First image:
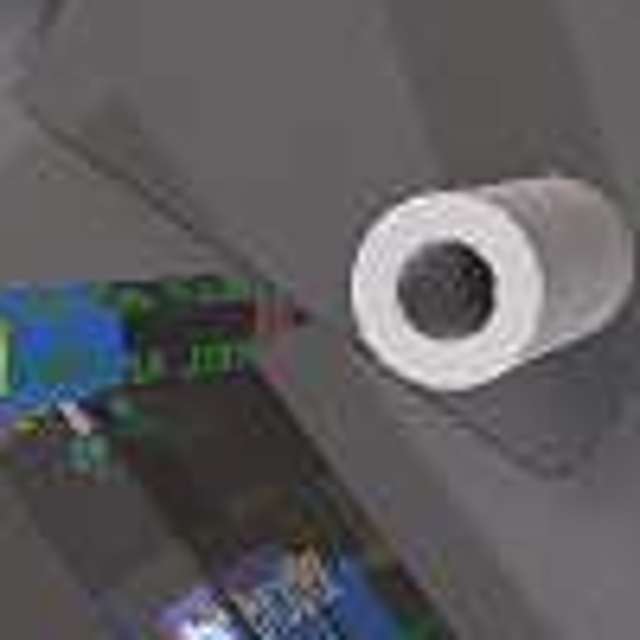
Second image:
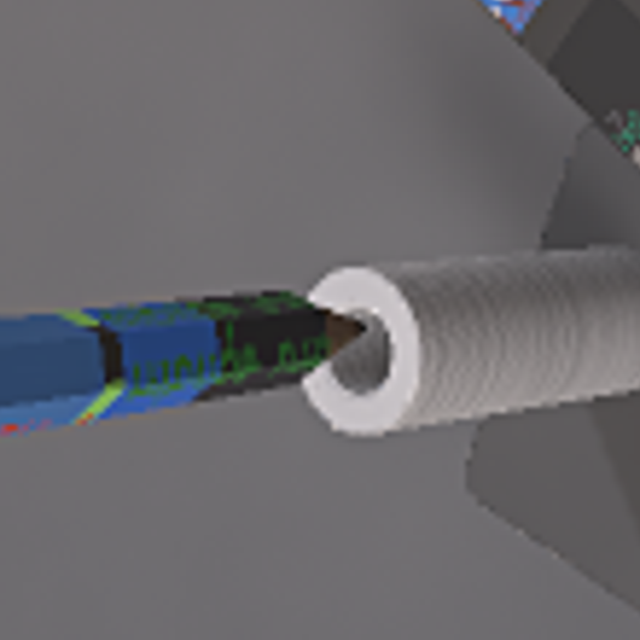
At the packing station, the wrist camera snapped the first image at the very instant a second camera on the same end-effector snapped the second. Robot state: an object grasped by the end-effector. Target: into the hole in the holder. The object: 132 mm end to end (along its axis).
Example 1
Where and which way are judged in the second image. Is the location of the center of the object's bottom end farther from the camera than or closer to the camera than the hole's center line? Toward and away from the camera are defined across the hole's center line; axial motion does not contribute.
Closer
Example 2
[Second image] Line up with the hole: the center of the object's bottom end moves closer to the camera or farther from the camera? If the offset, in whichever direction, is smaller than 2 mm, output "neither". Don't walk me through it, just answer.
Farther
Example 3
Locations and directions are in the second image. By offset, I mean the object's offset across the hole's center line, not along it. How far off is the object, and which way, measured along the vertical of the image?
2.4 mm toward the top
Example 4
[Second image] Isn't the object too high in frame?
Yes
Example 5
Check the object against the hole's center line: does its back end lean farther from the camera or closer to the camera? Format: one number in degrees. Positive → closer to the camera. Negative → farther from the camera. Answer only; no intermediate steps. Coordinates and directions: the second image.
13
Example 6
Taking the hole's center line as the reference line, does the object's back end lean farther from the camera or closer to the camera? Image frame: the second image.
Closer
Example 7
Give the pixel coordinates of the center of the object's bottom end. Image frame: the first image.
(303, 319)
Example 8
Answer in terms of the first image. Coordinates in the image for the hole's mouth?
(444, 291)
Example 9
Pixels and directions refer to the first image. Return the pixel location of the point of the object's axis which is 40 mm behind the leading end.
(38, 348)
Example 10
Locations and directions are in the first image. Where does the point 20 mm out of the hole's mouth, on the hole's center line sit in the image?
(387, 309)
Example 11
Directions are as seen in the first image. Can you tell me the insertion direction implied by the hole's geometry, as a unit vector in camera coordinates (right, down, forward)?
[0.35, -0.01, 0.94]
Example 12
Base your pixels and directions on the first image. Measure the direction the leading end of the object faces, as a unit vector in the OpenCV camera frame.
[0.55, 0.01, 0.83]
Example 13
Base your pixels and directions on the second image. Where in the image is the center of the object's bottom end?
(363, 327)
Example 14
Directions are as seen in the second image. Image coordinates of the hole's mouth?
(354, 351)
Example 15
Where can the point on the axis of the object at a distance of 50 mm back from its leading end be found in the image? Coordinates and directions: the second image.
(77, 366)
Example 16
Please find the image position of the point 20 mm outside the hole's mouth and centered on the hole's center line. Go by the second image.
(225, 367)
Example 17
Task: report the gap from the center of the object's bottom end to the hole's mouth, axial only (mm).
10.0 mm
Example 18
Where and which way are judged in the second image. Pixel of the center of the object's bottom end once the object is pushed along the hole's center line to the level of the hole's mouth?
(425, 320)
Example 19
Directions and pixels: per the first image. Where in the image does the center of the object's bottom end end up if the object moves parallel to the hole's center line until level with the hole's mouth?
(334, 310)
